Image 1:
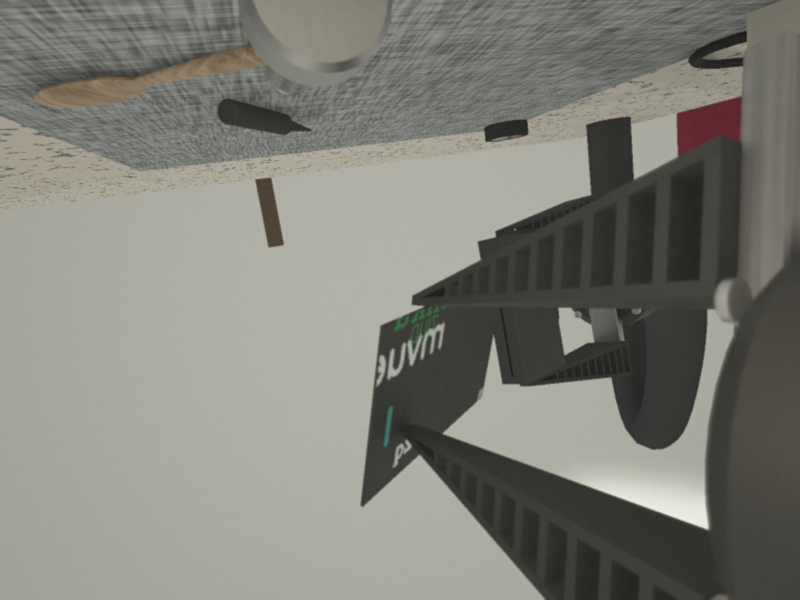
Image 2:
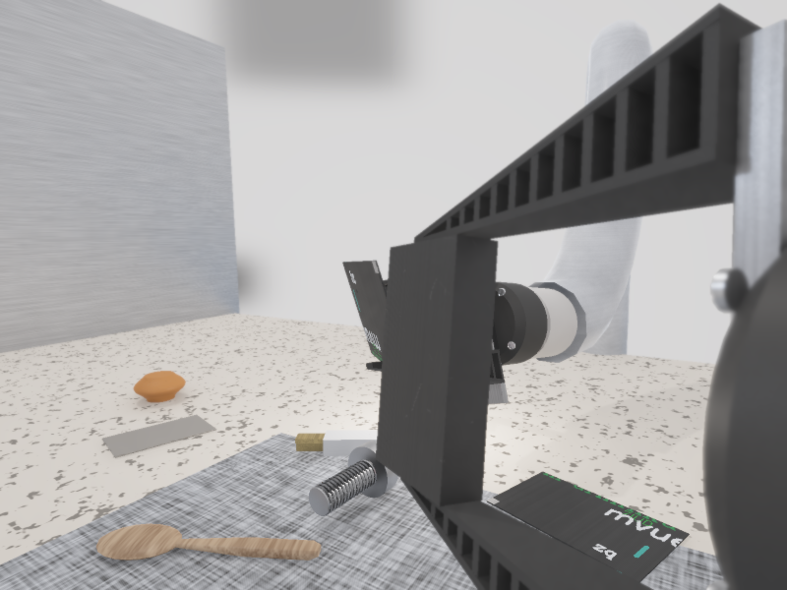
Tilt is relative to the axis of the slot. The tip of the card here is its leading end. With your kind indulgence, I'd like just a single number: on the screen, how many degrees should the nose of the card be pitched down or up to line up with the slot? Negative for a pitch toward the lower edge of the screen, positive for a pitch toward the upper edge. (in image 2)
+5°
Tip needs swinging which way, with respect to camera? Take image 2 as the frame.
Away from the camera.
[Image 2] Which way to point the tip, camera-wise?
Away from the camera.
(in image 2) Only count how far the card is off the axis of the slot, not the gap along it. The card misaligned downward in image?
No
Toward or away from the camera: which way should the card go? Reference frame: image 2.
Toward the camera
